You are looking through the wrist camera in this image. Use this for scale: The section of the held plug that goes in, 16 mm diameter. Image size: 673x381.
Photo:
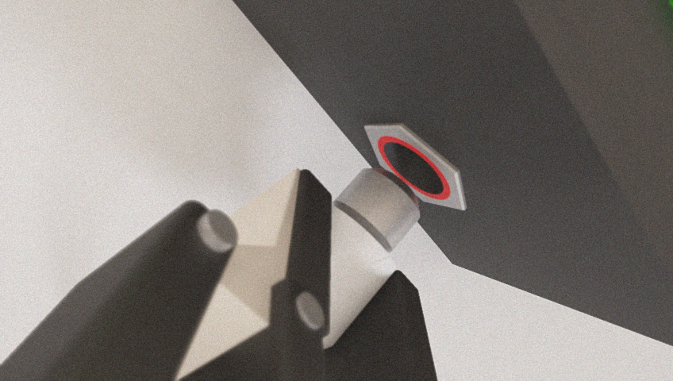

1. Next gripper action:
It's lined up and straight, so push it straight in.
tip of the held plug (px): (396, 186)
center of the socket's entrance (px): (412, 168)
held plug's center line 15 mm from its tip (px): (351, 238)
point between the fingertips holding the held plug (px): (326, 258)
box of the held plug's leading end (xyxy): [376, 168, 417, 204]
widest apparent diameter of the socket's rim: 75 px
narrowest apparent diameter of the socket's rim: 27 px
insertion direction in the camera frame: [0.65, -0.72, 0.24]
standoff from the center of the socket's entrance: 5.5 mm
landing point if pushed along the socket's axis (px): (412, 168)
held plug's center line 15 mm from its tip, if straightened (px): (351, 238)
